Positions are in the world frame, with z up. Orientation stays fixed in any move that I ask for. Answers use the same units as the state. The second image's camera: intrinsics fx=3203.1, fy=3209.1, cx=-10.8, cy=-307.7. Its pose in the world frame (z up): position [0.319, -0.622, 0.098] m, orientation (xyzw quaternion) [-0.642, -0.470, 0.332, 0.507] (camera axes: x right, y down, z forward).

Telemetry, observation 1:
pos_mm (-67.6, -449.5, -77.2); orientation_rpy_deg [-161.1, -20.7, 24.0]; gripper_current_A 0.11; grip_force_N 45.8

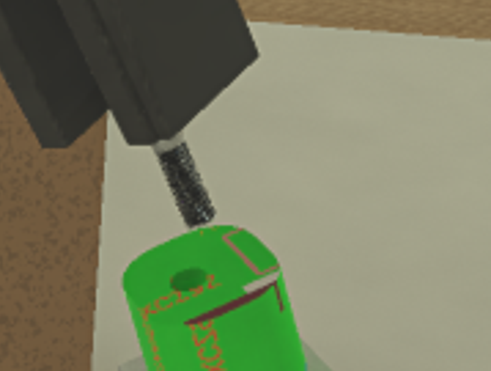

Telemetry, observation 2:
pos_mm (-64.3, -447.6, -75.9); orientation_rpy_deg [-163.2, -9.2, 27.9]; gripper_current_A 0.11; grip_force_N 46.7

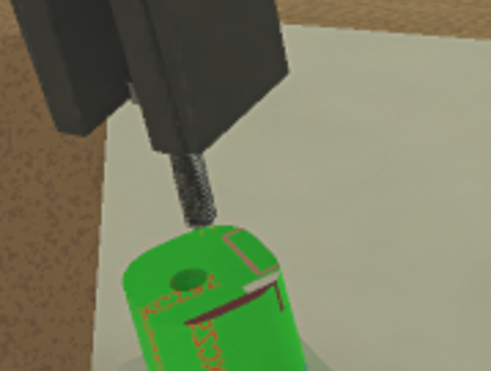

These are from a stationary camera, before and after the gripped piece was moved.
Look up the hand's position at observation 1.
(-67.6, -449.5, -77.2)
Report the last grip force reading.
46.7 N
